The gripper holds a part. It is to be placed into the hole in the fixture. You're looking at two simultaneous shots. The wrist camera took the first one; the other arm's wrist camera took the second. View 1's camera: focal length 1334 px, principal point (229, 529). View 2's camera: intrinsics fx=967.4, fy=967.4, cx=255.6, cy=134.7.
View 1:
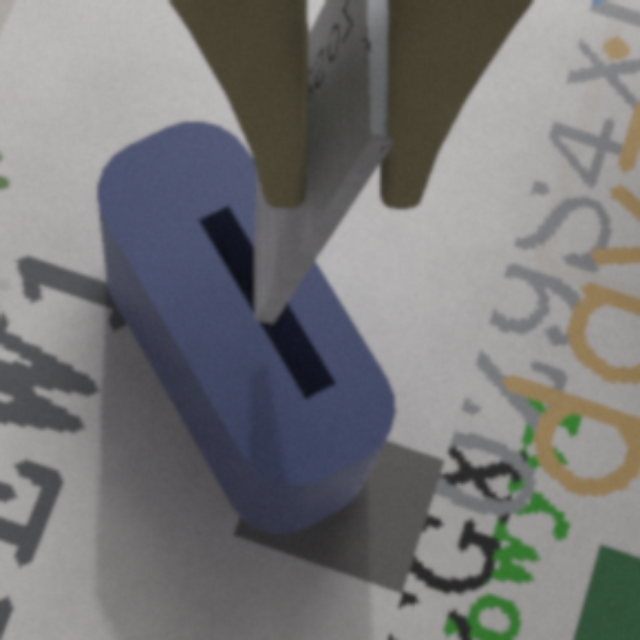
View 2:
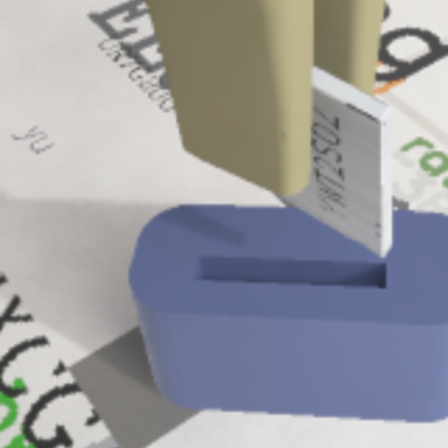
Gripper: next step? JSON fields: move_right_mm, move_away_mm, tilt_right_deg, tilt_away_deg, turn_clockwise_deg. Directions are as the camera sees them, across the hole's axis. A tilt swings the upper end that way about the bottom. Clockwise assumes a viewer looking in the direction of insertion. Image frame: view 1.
{"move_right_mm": 1.6, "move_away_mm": -2.3, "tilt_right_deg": -14, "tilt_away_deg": -10, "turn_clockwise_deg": -31}
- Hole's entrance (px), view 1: (266, 300)
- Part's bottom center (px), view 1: (263, 227)
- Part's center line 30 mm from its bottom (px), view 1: (371, 43)
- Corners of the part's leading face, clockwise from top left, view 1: (255, 136), (273, 140), (272, 324), (253, 320)
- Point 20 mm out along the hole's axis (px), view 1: (279, 223)
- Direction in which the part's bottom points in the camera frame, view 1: [-0.30, 0.35, 0.89]
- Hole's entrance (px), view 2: (290, 271)
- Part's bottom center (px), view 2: (306, 203)
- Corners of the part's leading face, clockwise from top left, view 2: (236, 153), (392, 245), (382, 258), (227, 165)
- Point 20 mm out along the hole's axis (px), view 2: (281, 167)
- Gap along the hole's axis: 14 mm
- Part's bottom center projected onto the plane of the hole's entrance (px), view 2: (310, 273)
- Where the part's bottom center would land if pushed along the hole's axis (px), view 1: (255, 280)
